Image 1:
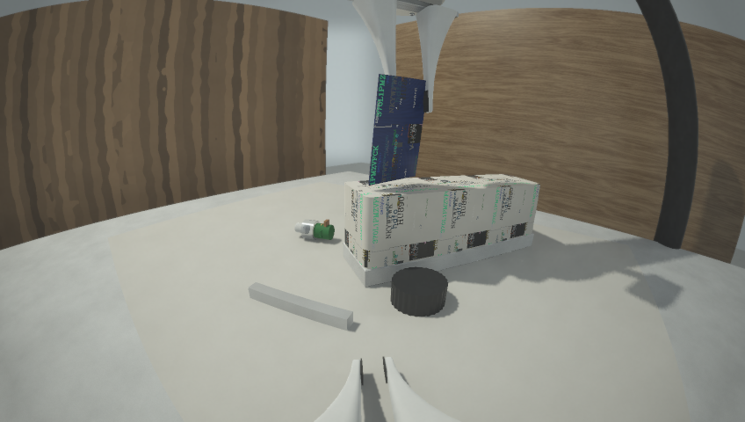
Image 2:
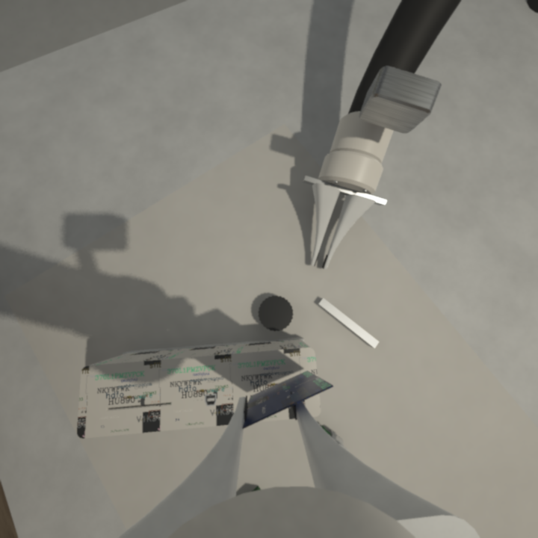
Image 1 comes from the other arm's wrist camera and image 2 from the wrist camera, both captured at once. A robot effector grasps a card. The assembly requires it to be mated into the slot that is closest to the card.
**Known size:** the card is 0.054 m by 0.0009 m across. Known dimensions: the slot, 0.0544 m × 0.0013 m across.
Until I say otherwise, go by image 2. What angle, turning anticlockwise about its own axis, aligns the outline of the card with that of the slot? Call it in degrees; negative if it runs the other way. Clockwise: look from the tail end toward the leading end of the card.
-18
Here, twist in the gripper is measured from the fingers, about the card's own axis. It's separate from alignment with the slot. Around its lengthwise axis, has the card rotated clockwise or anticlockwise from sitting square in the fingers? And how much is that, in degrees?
17° anticlockwise
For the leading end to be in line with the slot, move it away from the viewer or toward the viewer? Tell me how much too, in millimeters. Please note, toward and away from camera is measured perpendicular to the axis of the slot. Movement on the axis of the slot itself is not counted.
10.1 mm away
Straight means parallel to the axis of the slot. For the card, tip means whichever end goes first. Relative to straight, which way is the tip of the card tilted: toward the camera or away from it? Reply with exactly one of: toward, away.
away
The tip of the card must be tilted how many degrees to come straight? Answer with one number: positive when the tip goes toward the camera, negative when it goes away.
+9°
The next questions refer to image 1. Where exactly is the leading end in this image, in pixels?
(393, 180)
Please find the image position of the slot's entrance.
(387, 184)
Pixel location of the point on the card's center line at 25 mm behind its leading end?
(396, 151)
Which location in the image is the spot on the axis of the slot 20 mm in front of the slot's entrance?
(388, 161)
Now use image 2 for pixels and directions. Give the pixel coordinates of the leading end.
(279, 383)
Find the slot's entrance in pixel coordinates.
(280, 393)
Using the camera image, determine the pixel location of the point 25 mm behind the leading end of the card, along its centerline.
(281, 388)
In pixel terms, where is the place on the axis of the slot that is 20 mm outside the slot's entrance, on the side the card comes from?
(282, 402)
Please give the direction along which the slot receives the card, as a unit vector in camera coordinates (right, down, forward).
[-0.02, 0.18, 0.98]
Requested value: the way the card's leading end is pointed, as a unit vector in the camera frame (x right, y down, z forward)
[0.00, 0.33, 0.94]
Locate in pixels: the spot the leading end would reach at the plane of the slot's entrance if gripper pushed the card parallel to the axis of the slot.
(279, 381)
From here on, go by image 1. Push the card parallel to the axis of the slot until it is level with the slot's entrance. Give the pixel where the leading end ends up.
(393, 186)
